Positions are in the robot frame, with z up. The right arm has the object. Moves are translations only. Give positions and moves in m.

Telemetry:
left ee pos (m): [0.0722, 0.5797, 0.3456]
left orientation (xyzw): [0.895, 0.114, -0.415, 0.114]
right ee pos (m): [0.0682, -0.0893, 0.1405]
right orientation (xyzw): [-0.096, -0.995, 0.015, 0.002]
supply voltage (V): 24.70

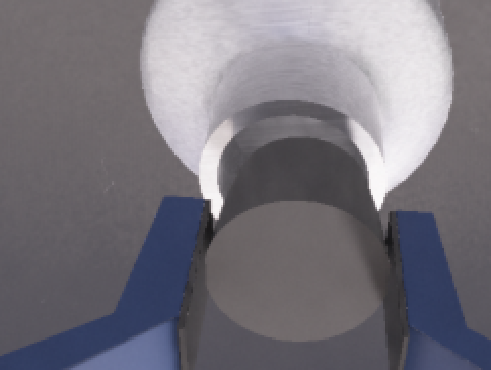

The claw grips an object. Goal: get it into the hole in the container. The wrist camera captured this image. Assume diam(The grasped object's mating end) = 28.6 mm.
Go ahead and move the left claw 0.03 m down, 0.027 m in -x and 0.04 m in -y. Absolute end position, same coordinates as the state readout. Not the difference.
[0.0452, 0.5397, 0.3156]
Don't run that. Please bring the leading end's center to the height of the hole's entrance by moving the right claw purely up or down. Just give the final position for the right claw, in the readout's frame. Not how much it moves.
[0.0682, -0.0893, 0.1359]
